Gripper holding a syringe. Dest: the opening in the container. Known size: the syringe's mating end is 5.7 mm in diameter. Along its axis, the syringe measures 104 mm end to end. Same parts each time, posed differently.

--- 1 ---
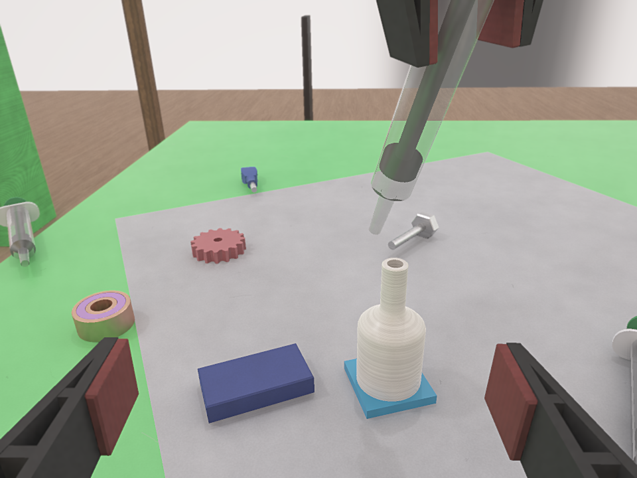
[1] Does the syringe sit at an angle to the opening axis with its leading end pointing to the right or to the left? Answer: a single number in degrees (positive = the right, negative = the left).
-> -14
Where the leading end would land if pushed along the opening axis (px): (373, 258)

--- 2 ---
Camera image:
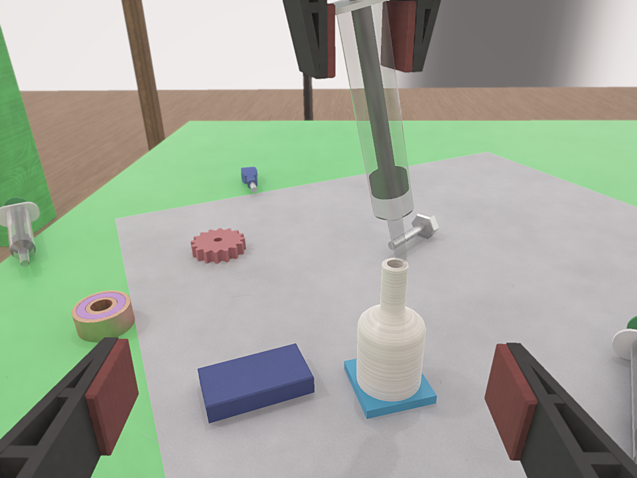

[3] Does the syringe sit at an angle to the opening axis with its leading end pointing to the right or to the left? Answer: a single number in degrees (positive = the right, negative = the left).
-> 10
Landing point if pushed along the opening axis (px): (400, 264)

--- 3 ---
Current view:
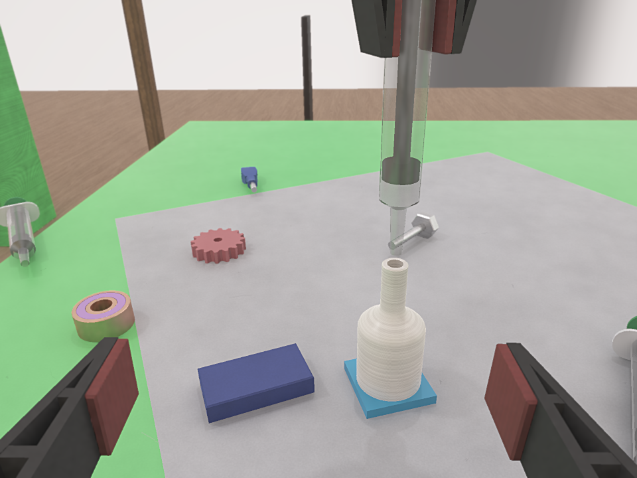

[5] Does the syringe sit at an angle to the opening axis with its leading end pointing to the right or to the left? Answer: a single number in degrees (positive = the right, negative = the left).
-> 0
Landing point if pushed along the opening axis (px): (395, 263)

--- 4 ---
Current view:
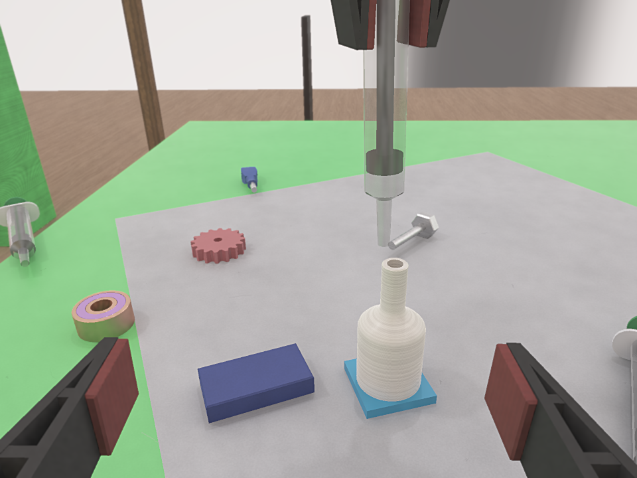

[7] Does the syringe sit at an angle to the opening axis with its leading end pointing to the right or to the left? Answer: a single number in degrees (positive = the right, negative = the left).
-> 2
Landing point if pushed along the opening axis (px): (383, 259)

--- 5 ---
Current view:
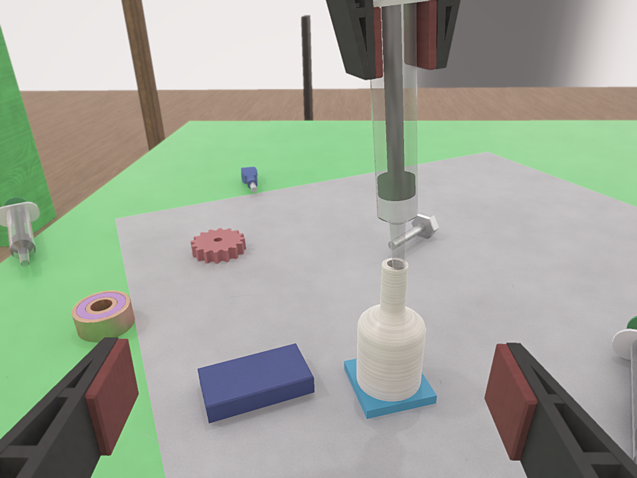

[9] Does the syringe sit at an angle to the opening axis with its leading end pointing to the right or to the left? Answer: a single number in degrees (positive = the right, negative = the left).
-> 5
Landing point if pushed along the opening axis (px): (398, 267)

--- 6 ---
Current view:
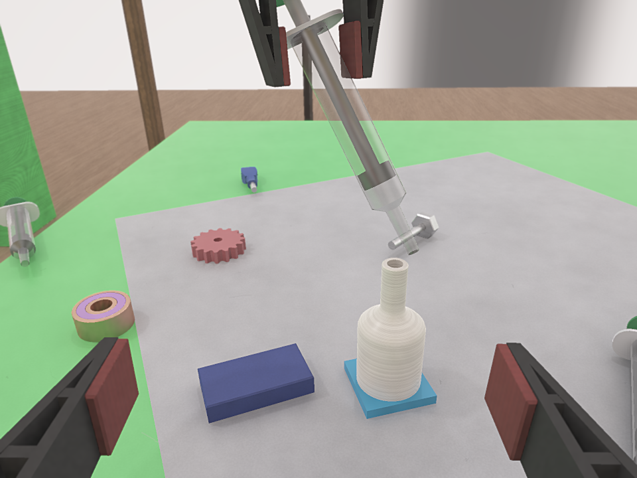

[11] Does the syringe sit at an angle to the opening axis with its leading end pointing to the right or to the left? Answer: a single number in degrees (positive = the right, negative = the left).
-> 29
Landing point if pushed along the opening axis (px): (413, 260)
